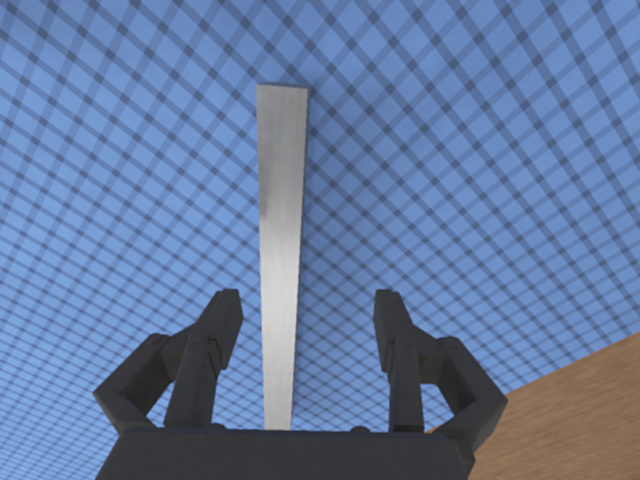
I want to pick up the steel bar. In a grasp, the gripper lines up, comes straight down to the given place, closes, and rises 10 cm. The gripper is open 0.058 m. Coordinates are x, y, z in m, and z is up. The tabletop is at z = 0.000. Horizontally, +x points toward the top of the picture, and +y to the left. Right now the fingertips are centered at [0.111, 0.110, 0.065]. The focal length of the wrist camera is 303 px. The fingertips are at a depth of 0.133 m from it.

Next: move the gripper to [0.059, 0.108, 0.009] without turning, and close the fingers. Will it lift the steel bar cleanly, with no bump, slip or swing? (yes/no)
no
